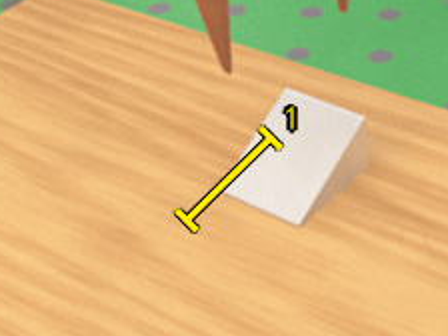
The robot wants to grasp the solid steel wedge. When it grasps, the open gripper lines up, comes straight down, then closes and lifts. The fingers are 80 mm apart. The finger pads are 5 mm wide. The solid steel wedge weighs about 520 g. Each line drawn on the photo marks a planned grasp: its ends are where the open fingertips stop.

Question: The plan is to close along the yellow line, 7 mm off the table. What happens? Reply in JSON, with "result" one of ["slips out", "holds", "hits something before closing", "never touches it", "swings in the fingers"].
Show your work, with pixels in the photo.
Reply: Open fingertips: (186, 220) and (270, 137)
Way in: a finger hits the solid steel wedge at (270, 111).
Answer: {"result": "hits something before closing"}
